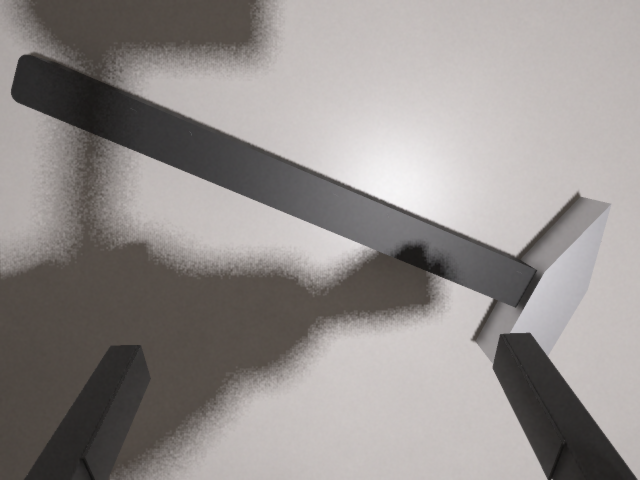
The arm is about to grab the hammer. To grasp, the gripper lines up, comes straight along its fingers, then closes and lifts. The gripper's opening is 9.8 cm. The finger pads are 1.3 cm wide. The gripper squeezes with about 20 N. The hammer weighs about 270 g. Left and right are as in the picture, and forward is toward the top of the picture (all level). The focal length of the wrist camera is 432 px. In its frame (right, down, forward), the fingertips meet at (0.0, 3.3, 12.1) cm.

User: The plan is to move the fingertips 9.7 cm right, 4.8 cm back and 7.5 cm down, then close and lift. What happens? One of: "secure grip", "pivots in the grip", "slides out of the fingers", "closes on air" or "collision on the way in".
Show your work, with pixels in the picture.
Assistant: Open fingertips: (419, 371) and (624, 365)
Their height above the table: 0.9 cm
Way in: clear.
The fingers overlap it by 1.1 cm from their tips.
They meet a corner or a slope.
That's too steep for friction to hold.
Answer: slides out of the fingers
